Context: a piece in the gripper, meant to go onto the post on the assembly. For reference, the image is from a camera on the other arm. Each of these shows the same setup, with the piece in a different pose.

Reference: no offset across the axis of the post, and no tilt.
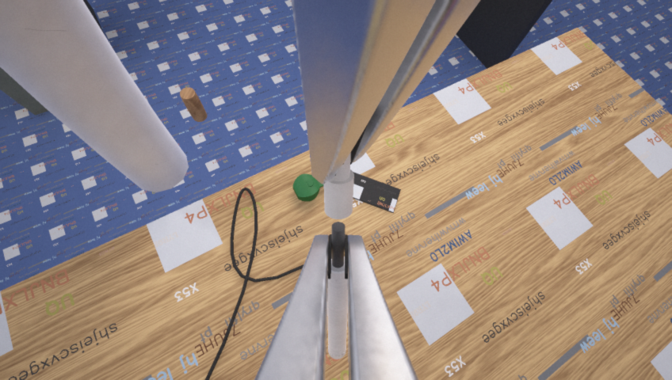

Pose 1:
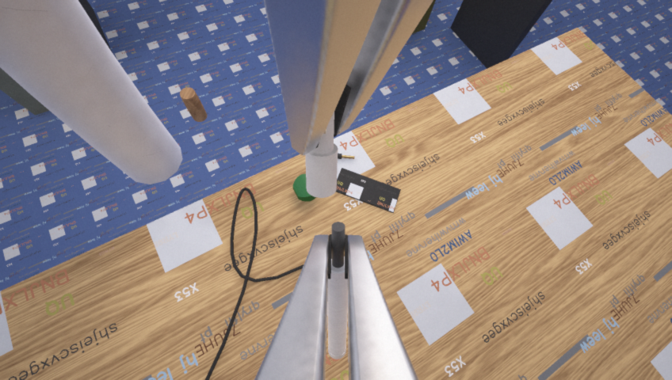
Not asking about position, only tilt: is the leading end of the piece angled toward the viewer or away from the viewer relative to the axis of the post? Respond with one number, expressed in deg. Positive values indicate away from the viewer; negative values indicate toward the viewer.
-2

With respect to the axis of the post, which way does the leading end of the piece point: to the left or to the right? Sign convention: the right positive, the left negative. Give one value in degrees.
-2

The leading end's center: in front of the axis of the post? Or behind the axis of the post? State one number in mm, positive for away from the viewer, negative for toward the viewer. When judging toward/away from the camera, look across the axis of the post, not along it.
-0.5
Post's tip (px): (338, 226)

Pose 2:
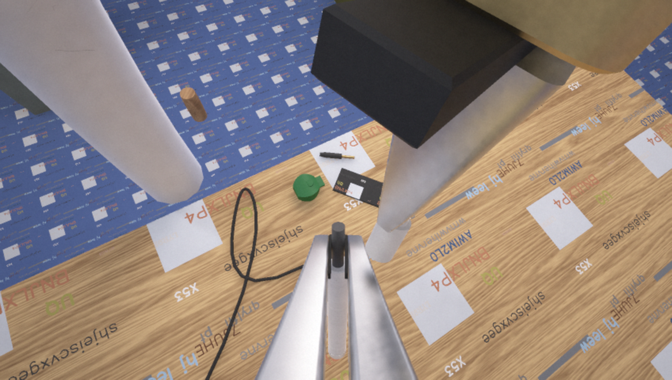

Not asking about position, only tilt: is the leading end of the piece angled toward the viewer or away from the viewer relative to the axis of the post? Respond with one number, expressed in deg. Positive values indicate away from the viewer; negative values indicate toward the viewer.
-3

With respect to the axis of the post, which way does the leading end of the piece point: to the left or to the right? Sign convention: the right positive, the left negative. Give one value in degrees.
-15

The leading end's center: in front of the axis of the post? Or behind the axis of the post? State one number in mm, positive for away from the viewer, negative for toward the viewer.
-13.3
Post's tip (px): (338, 226)

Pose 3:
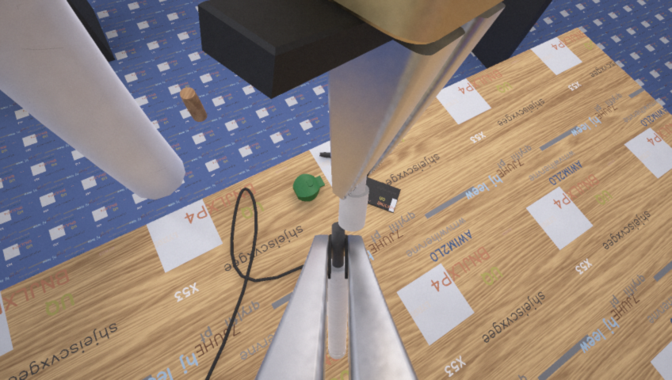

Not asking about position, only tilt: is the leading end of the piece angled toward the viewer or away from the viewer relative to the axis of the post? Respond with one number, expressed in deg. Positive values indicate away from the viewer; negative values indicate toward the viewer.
-3

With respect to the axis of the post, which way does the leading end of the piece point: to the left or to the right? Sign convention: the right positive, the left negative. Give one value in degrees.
-2

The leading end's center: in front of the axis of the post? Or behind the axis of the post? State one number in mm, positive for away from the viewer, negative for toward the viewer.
+1.2
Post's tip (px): (338, 226)

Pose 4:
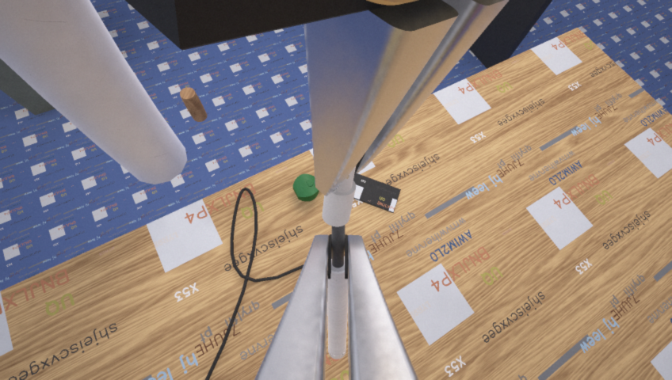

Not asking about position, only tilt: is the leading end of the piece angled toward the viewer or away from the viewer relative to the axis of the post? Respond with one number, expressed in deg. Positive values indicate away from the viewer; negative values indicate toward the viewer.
+5

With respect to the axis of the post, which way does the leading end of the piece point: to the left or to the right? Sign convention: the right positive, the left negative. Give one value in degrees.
-6

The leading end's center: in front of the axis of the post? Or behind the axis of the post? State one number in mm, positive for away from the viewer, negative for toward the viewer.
-0.6
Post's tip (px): (338, 226)

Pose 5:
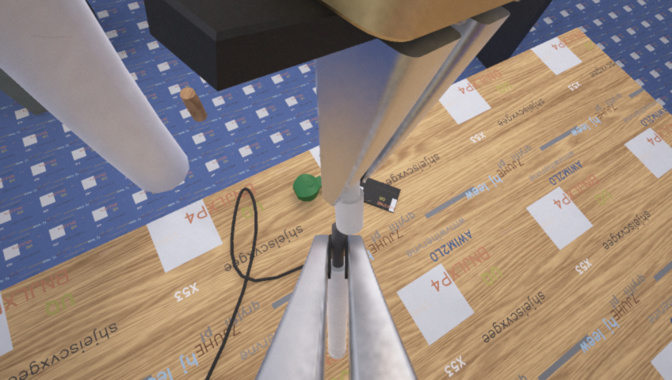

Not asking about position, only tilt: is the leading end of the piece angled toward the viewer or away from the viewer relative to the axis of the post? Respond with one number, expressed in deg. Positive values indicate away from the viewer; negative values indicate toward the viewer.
+4

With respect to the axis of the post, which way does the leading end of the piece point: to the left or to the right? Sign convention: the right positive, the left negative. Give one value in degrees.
+2

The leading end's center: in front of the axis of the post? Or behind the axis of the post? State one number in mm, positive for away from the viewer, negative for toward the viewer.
-0.7
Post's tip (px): (338, 226)

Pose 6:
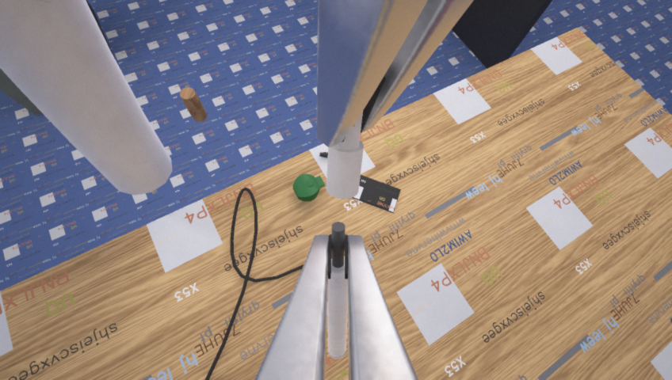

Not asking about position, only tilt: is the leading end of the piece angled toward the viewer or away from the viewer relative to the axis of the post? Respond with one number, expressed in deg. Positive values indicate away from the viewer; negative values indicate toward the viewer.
-5

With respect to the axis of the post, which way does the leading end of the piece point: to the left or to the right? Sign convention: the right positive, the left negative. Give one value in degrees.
-3

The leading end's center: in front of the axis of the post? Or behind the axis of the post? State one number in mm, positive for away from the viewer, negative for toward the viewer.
-8.2
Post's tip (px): (338, 226)

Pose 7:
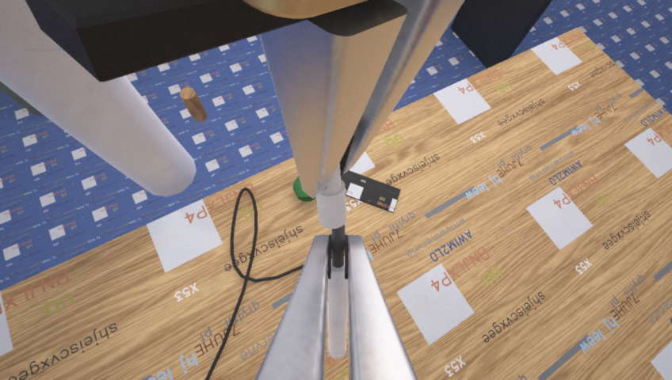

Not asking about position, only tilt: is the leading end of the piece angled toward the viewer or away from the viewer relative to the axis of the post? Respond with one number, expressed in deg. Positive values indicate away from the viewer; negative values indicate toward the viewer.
+2

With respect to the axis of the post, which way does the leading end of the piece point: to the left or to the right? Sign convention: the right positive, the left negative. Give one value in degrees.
+3

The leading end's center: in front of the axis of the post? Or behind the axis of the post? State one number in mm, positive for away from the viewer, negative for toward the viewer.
-0.6
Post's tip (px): (338, 226)
